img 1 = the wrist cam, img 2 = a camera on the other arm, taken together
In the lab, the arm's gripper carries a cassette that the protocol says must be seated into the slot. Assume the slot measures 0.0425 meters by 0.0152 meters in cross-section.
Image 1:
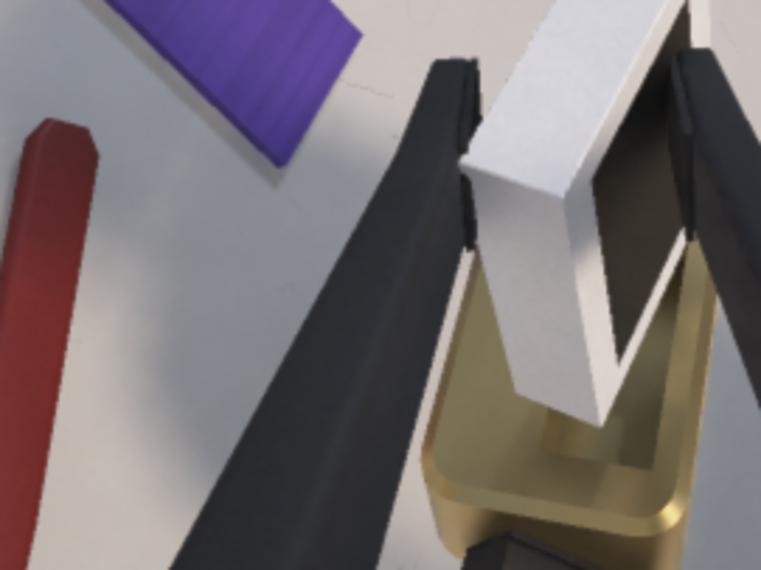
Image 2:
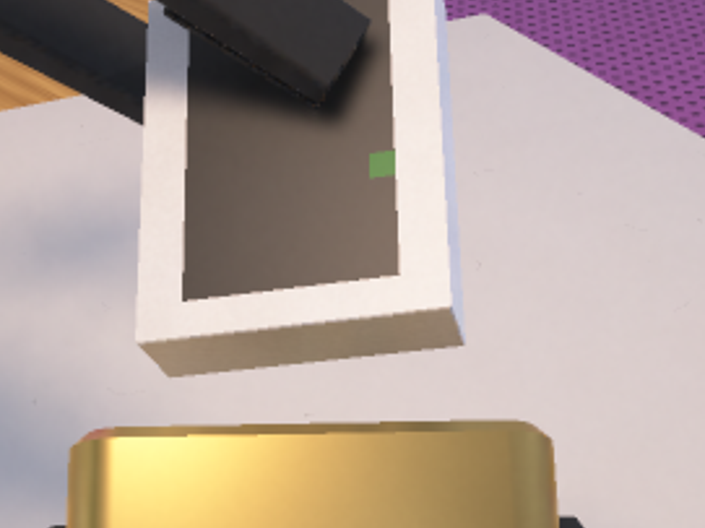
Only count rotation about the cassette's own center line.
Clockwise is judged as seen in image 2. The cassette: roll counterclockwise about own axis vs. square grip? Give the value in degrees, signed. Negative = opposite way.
+27
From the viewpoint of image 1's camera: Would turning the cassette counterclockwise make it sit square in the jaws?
yes
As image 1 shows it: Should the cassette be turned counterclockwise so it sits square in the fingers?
yes
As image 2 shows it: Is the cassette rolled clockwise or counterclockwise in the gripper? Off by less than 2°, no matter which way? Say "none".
counterclockwise
